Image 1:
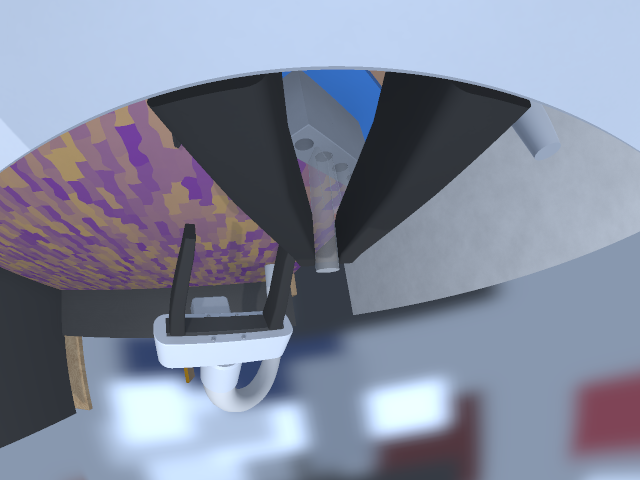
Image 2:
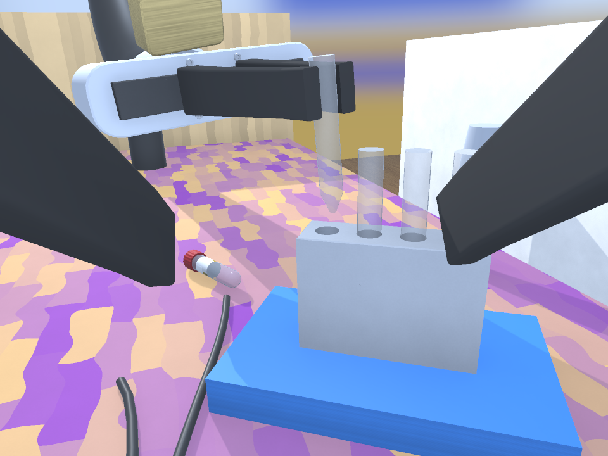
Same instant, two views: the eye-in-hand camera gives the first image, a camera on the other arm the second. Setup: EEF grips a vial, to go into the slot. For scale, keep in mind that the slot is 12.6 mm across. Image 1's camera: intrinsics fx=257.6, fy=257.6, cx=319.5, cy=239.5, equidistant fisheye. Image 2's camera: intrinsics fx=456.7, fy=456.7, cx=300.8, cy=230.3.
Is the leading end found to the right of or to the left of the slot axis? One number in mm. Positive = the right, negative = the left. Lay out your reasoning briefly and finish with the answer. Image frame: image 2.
Leading end at (333, 212), slot at (327, 230)
Gap along the axis ≈ 7.3 mm
Pushed straight in, it lands at (333, 225)
Its miss has a component of 5.9 px to the right
Scale that way ≈ 1.94 px/mm
Offset = 5.9 / 1.94 = 3.0 mm
Answer: 3.0

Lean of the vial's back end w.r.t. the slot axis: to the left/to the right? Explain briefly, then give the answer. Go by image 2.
Leading end at (333, 212)
50 mm back along its center line: (325, 114)
If it were straight, that would be at (332, 113)
The difference has a component of 7.1 px to the left
At about 2.09 px/mm, that's 7.1 / 2.09 = 3.4 mm
Its back end leans asin(3.4 / 50) = 4° that way, so its leading end points to the right
Answer: Left

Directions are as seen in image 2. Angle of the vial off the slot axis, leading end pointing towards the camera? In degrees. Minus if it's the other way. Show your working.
If it were straight, the vial would be seen about 72° from end-on
It's seen about 69° from end-on
Its back end leans 72 - 69 = 3° nearer to the camera, so its leading end points further from the camera
Answer: -3

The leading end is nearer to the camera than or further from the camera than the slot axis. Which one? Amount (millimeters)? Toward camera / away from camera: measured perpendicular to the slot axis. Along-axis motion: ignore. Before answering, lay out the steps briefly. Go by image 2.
Image 2: leading end at (333, 212), slot at (327, 230)
Image 1: leading end at (316, 148), slot at (304, 144)
Let g be the gap along the axis, d the offset away from image 2's camera, and s the offset to the right in image 2
s ≈ 3.0 mm
In image 2 it looks 9.5 mm out along the axis: 0.94 g + 0.35 d = 9.5
In image 1 it looks 3.4 mm out along the axis: 0.78 g - 0.46 d + 0.42 s = 3.4
Solving: g = 7.3 mm, d = 7.7 mm
Answer: 7.7 mm further
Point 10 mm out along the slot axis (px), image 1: (306, 156)
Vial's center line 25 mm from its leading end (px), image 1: (320, 182)
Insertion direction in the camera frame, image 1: [-0.16, -0.94, 0.29]
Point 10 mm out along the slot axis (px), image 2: (327, 211)
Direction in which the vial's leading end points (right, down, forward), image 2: [0.10, 0.92, 0.38]
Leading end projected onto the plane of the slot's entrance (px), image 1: (315, 139)

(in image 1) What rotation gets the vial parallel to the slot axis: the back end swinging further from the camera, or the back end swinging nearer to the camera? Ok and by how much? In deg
1° further
